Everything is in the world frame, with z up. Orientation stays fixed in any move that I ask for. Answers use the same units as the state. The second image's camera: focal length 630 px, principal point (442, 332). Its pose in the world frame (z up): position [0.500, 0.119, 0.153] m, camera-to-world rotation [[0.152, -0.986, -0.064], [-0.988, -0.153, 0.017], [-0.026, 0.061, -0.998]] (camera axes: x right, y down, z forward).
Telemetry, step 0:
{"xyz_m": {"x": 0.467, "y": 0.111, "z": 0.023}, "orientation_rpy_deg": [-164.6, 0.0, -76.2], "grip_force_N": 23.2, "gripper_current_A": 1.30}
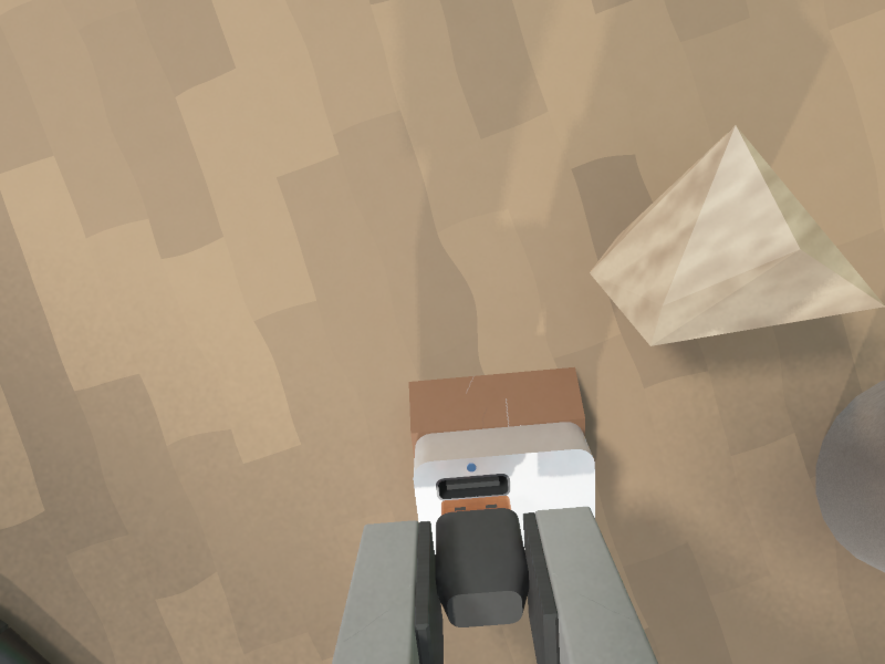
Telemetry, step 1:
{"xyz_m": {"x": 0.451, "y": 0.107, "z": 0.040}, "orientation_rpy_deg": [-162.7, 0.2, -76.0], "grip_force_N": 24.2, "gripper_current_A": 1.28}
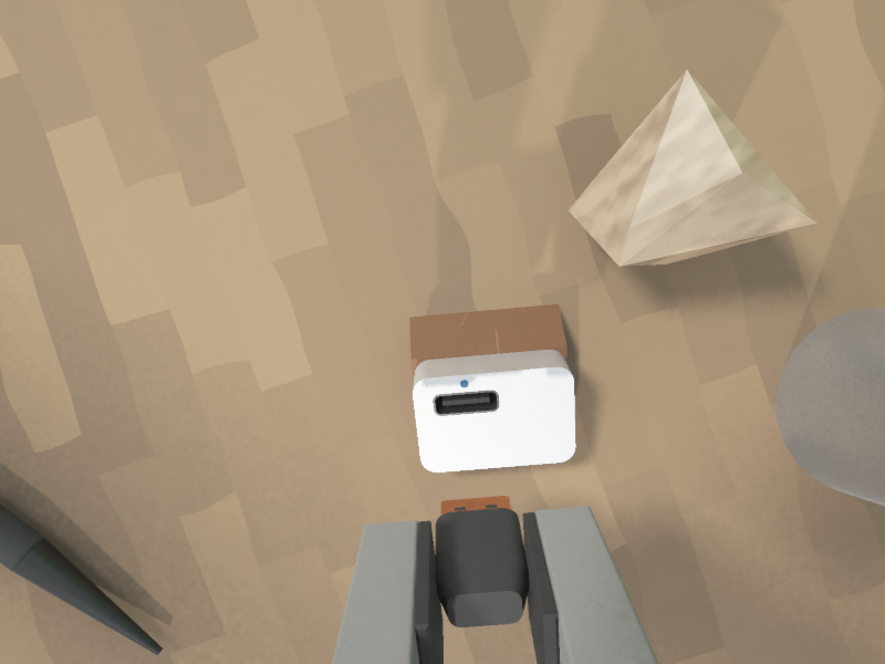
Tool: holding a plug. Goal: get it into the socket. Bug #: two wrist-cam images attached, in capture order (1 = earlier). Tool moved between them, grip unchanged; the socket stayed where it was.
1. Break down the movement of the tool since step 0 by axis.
{"x": -0.016, "y": -0.004, "z": 0.017}

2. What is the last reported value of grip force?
24.2 N
